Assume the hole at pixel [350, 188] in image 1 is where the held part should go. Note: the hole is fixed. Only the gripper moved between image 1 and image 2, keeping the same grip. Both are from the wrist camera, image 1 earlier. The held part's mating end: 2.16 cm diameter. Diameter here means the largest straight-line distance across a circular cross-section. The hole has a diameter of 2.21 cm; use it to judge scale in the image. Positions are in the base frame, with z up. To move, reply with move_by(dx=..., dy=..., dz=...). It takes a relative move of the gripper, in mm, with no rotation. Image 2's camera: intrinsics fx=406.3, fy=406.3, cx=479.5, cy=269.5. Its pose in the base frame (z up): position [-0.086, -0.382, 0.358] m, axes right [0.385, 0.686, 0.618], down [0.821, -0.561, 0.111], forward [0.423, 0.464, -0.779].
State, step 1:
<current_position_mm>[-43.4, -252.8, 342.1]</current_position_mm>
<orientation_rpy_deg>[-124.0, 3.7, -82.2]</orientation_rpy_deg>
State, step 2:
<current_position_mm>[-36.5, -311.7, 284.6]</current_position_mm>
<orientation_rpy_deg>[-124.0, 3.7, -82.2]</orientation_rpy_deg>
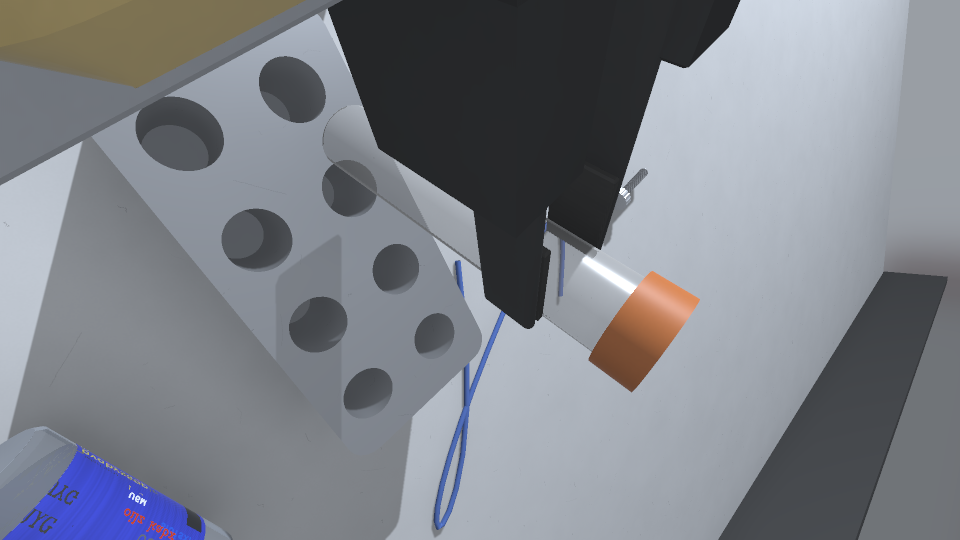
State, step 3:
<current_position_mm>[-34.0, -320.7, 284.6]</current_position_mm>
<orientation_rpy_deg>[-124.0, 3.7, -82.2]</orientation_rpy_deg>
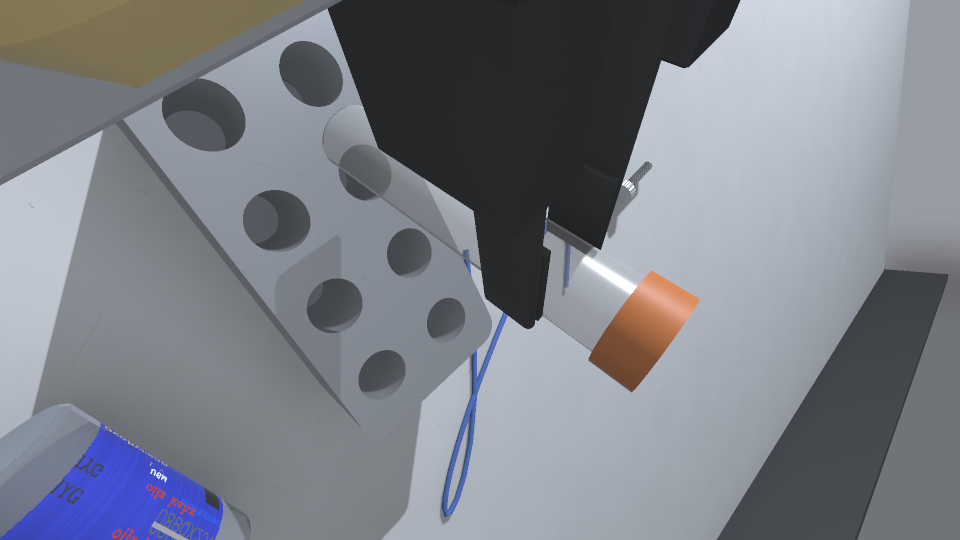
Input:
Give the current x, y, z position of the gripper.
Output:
[-34.0, -320.7, 284.6]

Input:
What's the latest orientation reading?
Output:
[-124.0, 3.7, -82.2]

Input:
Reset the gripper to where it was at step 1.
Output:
move_by(dx=-9.4, dy=67.9, dz=57.5)

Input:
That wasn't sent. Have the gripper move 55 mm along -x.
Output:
move_by(dx=-55.0, dy=0.0, dz=0.0)
